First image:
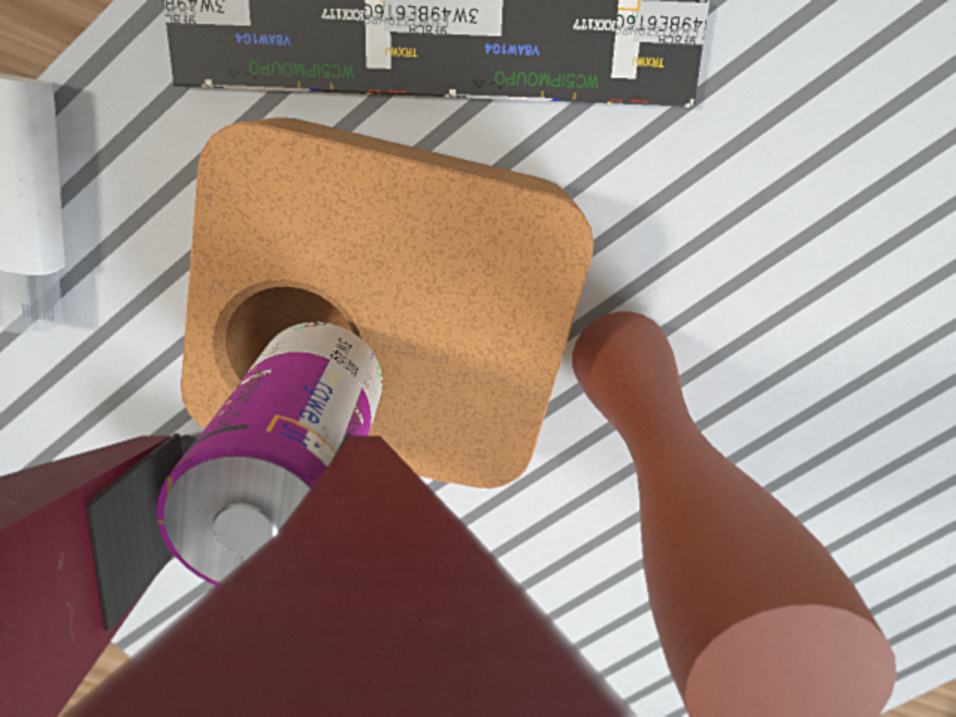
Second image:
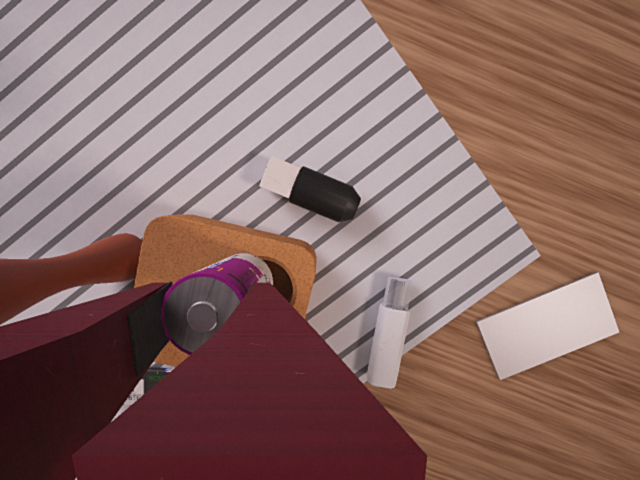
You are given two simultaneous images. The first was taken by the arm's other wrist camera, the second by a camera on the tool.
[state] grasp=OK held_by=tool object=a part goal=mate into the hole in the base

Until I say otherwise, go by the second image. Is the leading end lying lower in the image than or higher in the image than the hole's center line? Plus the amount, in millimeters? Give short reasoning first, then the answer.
Leading end at (244, 281), hole at (261, 290)
Gap along the axis ≈ 2.7 mm
Pushed straight in, it lands at (245, 280)
Its miss has a component of 10.4 px toward the top of the picture
Scale that way ≈ 2.14 px/mm
Offset = 10.4 / 2.14 = 4.9 mm
Answer: higher, 4.9 mm

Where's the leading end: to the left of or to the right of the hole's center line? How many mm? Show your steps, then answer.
Leading end at (244, 281), hole at (261, 290)
Gap along the axis ≈ 2.7 mm
Pushed straight in, it lands at (245, 280)
Its miss has a component of 15.9 px to the left
Scale that way ≈ 2.18 px/mm
Offset = 15.9 / 2.18 = 7.3 mm
Answer: left, 7.3 mm

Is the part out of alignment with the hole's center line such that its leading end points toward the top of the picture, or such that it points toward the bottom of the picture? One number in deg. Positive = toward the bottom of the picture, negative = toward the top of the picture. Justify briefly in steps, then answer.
Leading end at (244, 281)
50 mm back along its center line: (203, 316)
If it were straight, that would be at (204, 320)
The difference has a component of 4.6 px toward the top of the picture
At about 3.28 px/mm, that's 4.6 / 3.28 = 1.4 mm
Its back end leans asin(1.4 / 50) = 2° that way, so its leading end points toward the bottom of the picture
Answer: 2

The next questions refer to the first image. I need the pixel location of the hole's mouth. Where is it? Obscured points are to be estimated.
(288, 352)

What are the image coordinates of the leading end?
(321, 378)

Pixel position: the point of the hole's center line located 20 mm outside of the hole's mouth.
(259, 391)

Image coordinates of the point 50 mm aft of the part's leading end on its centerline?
(246, 526)

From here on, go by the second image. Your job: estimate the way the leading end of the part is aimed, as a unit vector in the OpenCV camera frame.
[0.01, -0.07, 1.00]

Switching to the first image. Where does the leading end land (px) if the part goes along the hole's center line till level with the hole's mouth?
(324, 373)

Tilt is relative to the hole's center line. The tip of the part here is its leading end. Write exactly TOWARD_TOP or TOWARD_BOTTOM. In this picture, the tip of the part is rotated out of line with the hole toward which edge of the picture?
TOWARD_TOP

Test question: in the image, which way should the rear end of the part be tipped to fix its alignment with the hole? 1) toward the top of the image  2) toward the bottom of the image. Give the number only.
1
